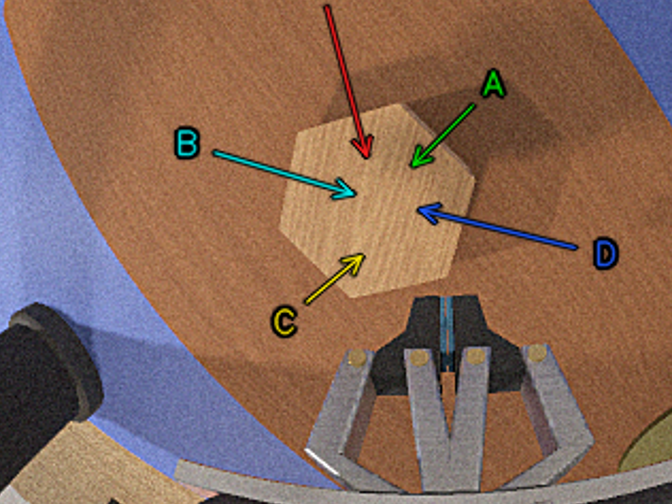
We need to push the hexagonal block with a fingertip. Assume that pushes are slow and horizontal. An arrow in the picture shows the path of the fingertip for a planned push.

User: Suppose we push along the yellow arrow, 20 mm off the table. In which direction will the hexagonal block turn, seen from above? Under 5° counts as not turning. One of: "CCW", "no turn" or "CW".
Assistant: CCW
